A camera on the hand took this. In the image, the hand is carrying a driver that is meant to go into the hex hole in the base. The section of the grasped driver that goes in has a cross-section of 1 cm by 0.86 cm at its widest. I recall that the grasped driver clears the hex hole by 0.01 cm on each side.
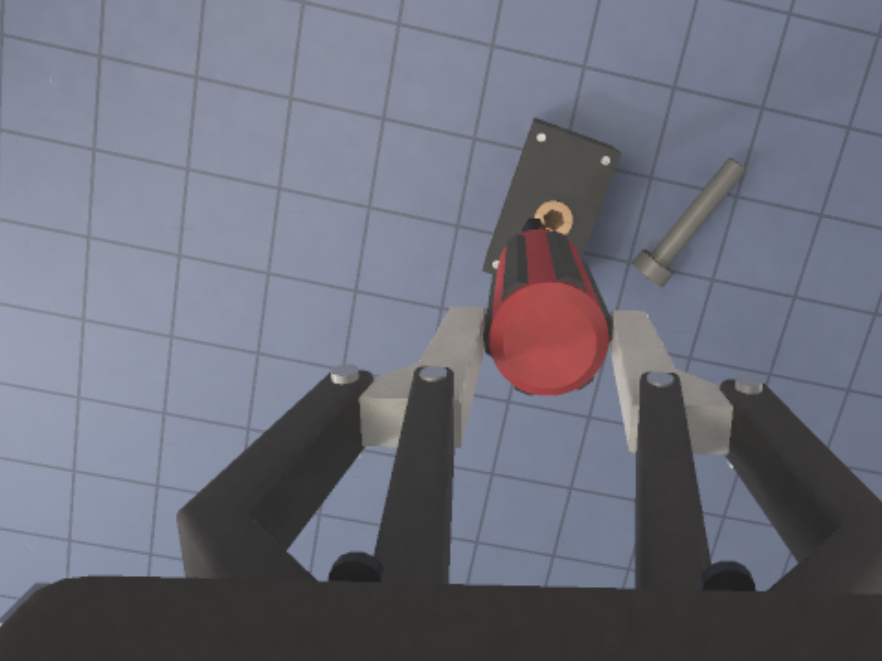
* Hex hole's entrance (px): (553, 220)
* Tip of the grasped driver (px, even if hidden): (534, 229)
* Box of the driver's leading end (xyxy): [524, 219, 544, 237]
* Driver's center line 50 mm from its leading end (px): (537, 255)
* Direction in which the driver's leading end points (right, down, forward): [-0.05, -0.20, 0.98]
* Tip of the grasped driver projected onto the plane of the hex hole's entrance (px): (534, 213)
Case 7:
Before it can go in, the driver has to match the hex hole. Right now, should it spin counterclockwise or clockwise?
clockwise
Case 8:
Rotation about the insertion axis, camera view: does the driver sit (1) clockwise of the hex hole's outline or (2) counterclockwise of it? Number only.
2
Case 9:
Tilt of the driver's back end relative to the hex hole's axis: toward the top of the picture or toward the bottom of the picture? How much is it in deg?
Up, 2°
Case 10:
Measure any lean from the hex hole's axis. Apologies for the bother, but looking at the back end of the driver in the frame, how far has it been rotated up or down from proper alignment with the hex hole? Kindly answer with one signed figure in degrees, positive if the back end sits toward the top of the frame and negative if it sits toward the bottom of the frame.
+2°
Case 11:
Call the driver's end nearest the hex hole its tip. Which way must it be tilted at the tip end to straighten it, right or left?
right
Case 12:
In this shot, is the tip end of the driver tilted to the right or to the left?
It's tilted to the left.
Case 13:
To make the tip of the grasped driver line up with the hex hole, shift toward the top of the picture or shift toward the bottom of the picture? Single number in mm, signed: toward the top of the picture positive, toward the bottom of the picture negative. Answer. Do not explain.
-3.1
